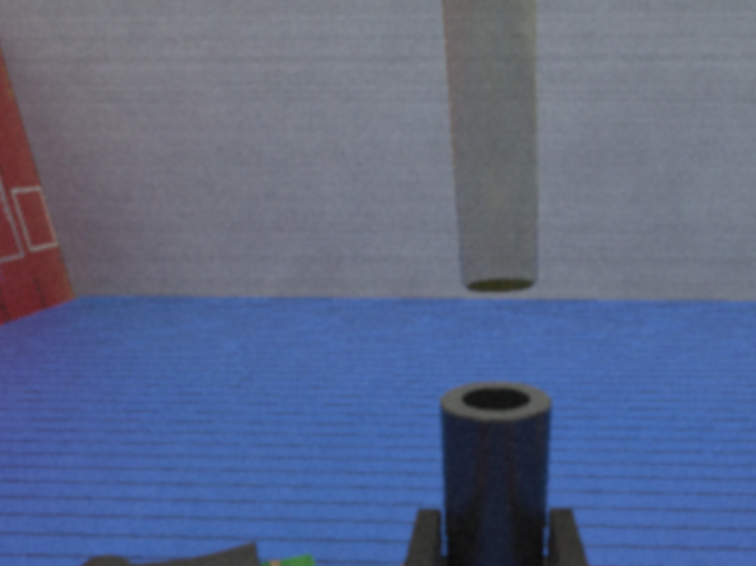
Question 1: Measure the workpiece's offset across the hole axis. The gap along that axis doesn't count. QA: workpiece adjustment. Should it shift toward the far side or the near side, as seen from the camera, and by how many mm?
Far side, 22.3 mm

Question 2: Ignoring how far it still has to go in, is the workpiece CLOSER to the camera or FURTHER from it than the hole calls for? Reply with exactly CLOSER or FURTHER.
CLOSER

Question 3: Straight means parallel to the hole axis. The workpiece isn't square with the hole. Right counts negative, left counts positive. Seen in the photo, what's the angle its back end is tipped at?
3°
